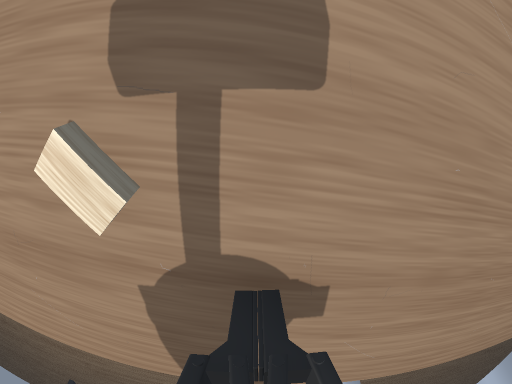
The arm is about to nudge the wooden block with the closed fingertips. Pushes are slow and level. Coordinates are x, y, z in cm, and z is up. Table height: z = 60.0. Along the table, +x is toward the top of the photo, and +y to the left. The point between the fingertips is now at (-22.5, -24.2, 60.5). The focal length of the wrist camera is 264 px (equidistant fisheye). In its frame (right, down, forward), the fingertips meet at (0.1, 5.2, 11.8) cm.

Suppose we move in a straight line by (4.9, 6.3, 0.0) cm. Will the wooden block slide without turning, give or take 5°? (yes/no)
no
